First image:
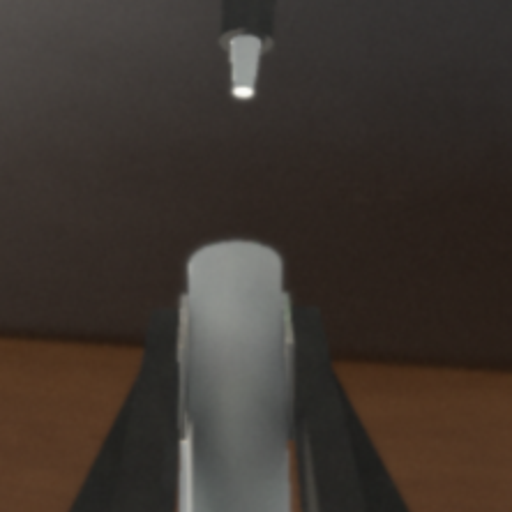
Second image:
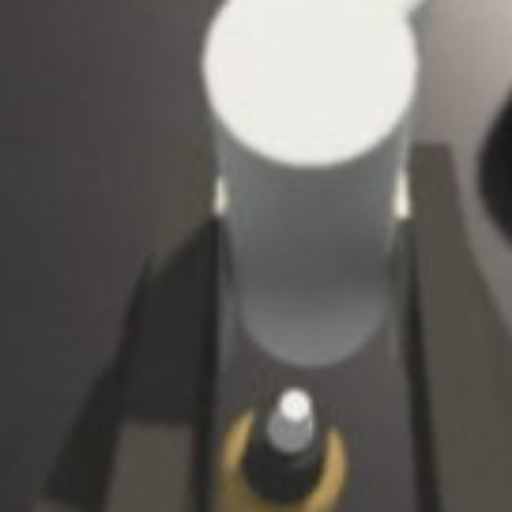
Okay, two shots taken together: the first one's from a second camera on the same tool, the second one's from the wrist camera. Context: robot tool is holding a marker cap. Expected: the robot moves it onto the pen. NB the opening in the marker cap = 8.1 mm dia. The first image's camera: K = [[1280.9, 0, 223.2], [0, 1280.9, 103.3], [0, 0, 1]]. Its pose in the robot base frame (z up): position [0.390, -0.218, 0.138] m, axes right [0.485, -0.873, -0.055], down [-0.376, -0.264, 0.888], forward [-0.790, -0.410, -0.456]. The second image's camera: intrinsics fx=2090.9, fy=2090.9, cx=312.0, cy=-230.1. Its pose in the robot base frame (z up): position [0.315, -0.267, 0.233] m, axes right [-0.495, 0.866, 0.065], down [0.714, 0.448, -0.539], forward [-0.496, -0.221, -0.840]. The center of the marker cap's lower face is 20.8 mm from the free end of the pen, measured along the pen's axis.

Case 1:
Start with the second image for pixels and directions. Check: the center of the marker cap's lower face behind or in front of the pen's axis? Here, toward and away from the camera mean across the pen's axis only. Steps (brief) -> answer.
The second image: leading end at [311, 292], pen at [295, 405]
The first image: leading end at [235, 261], pen at [243, 92]
Let g be the gap along the axis, d the offset away from the second image's camera, and s the offset to the right in the second image
s ≈ -0.5 mm
In the second image it looks 7.8 mm out along the axis: 0.28 g + 0.96 d = 7.8
In the first image it looks 19.4 mm out along the axis: 0.89 g + 0.46 d - 0.08 s = 19.4
Solving: g = 20.7 mm, d = 2.1 mm
=> Behind

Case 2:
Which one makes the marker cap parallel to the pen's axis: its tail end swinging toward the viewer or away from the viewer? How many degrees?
Away, 7°

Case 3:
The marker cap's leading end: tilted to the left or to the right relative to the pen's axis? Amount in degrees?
Right, 2°
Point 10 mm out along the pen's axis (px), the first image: [239, 167]
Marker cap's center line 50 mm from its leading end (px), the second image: [310, 66]
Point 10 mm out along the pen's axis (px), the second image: [302, 367]
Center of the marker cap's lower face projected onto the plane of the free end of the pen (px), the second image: [294, 377]
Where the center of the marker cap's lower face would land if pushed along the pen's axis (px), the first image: [243, 100]
